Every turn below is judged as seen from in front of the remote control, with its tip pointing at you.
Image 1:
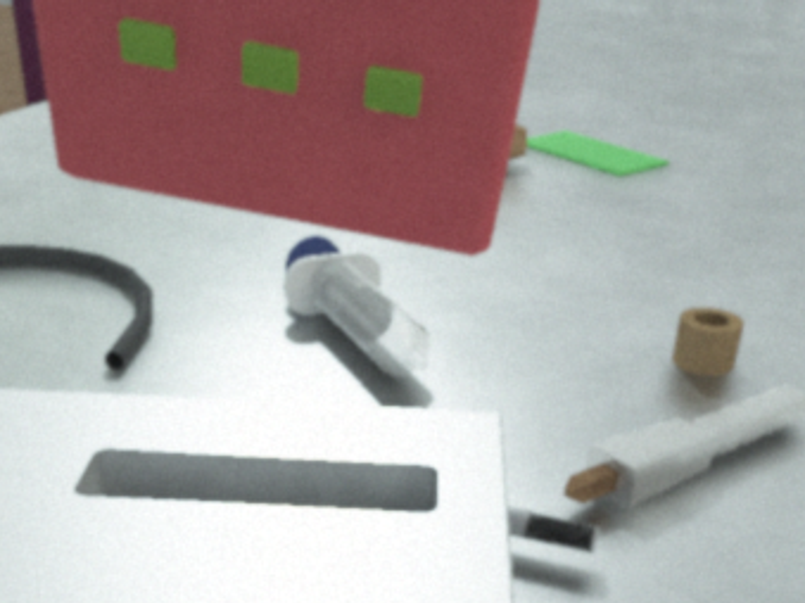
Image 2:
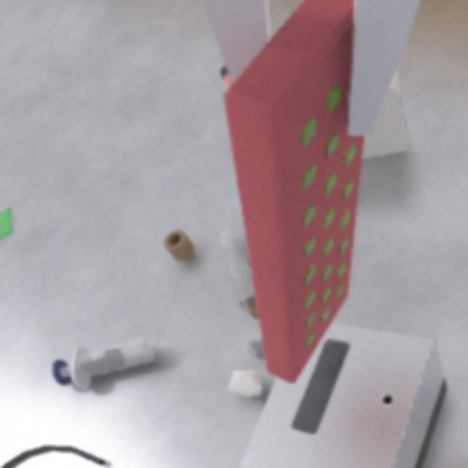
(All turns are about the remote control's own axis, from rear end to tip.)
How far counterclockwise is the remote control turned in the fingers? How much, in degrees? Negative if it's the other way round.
28
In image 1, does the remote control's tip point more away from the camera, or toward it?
Away
